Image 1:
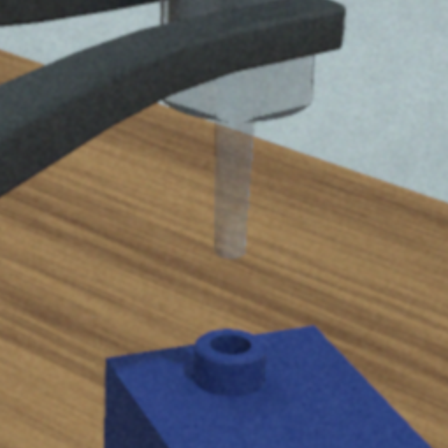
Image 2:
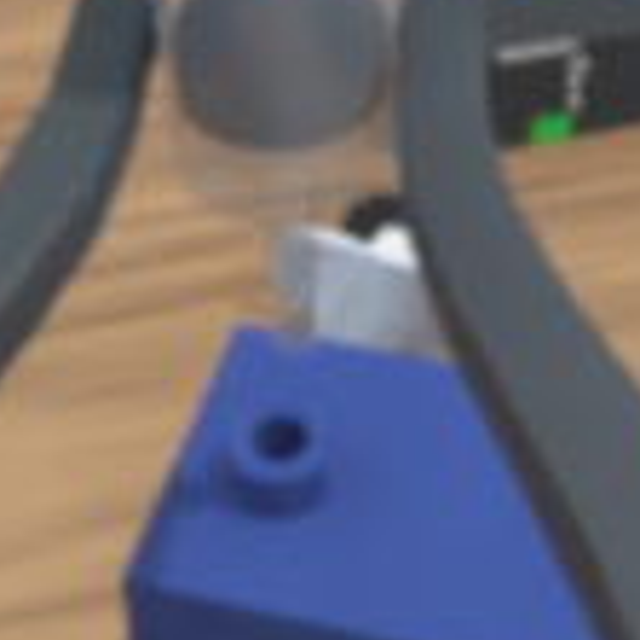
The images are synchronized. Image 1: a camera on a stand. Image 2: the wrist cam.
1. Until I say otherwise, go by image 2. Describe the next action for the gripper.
Shift the held part 2 mm to the left and 3 mm away from the viewer. Then push it straight in.
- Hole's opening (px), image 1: (230, 344)
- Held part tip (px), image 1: (229, 252)
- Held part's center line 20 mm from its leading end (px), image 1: (234, 117)
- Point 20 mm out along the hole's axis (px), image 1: (237, 219)
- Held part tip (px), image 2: (296, 337)
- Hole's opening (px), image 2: (279, 438)
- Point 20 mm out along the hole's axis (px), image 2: (270, 288)
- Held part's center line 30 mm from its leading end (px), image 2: (282, 85)
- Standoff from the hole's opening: 17 mm
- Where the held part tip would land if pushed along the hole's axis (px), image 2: (302, 462)
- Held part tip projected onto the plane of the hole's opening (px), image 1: (224, 356)
